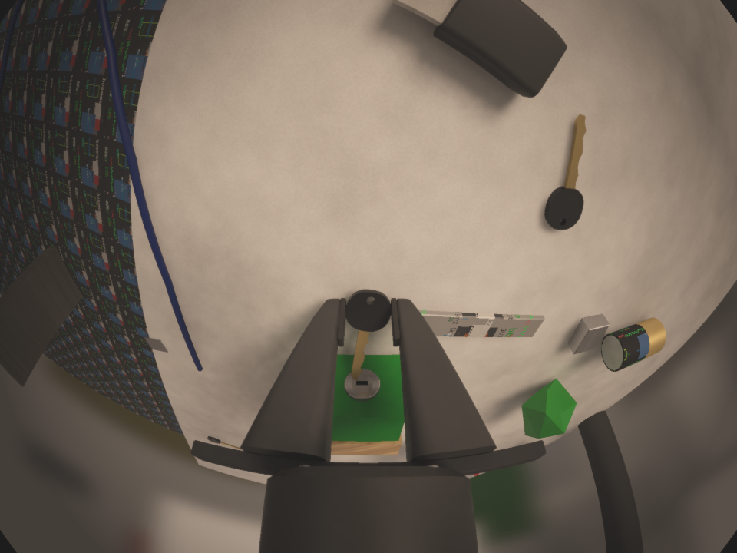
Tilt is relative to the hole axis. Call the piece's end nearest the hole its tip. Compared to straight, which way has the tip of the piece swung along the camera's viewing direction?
Toward the camera
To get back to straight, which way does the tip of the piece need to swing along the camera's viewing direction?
Away from the camera
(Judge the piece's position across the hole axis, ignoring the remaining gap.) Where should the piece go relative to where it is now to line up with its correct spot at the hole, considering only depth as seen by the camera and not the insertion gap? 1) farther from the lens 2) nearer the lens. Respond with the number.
2
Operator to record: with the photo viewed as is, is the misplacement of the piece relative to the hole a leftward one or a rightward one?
Leftward
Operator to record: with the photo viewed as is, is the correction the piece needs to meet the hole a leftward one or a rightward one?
Rightward
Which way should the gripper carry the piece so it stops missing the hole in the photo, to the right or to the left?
It should carry it to the right.
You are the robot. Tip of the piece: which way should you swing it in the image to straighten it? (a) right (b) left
a
